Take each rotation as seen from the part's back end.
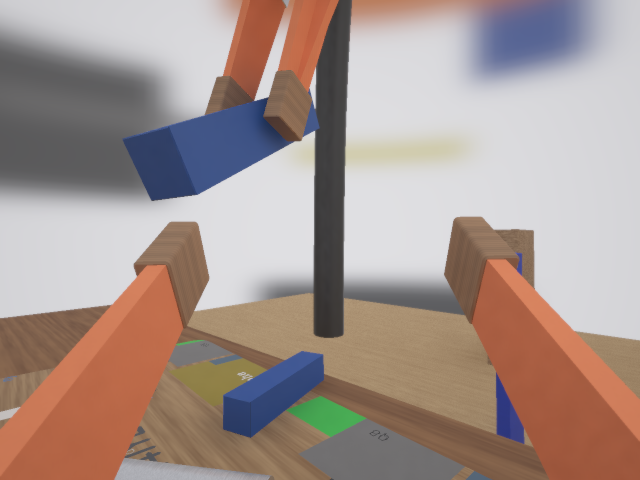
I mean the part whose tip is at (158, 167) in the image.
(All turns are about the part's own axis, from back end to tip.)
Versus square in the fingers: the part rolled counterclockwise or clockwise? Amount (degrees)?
9.1° clockwise
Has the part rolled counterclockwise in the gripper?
No
